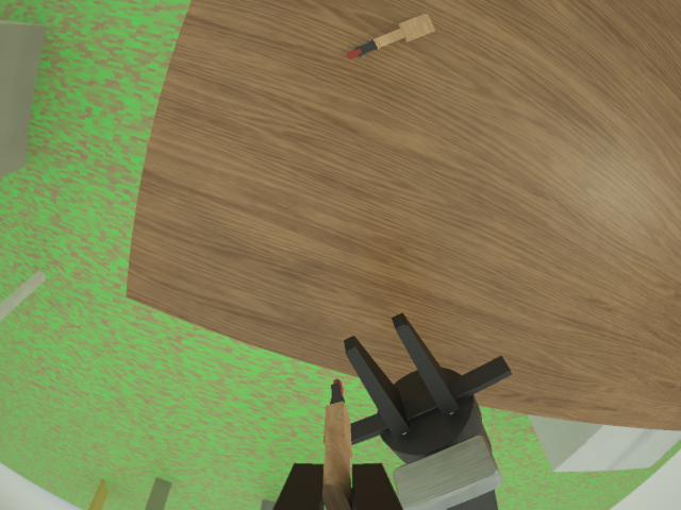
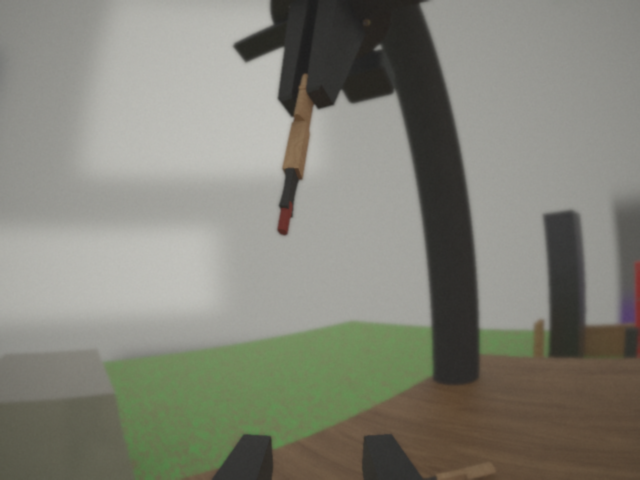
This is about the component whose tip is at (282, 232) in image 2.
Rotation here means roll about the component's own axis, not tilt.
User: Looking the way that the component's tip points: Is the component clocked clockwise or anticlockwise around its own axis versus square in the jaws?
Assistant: anticlockwise

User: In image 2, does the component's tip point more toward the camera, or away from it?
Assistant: toward

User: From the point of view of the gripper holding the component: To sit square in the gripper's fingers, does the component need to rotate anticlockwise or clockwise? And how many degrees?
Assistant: 17° clockwise
